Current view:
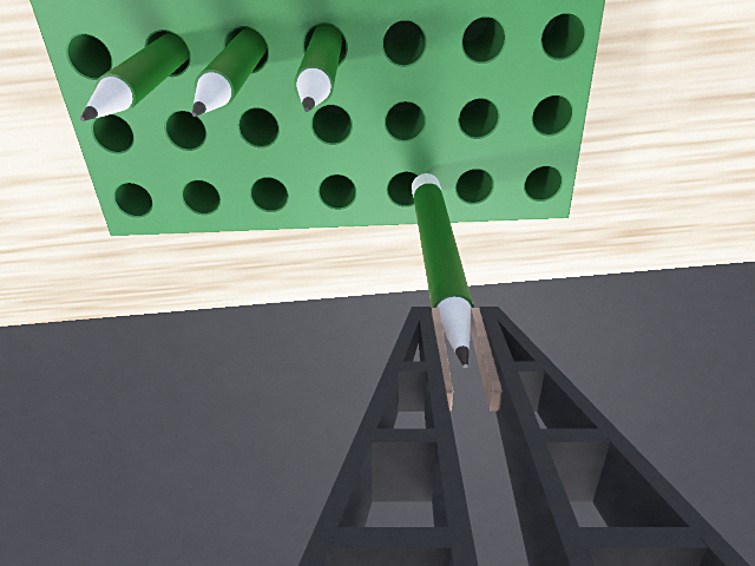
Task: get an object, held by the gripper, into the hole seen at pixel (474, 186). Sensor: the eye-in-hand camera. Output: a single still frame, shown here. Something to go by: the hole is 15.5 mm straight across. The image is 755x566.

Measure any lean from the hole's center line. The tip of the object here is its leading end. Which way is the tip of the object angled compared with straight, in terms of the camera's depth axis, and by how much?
Away from the camera, 2°
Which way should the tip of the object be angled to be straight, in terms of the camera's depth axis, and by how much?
Toward the camera, 2°
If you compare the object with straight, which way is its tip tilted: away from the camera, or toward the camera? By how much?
Away from the camera, 2 degrees
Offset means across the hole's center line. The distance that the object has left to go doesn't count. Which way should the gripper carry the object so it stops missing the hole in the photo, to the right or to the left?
It should carry it to the right.
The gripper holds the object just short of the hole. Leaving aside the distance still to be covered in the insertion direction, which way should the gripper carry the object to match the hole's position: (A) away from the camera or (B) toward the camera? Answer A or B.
A
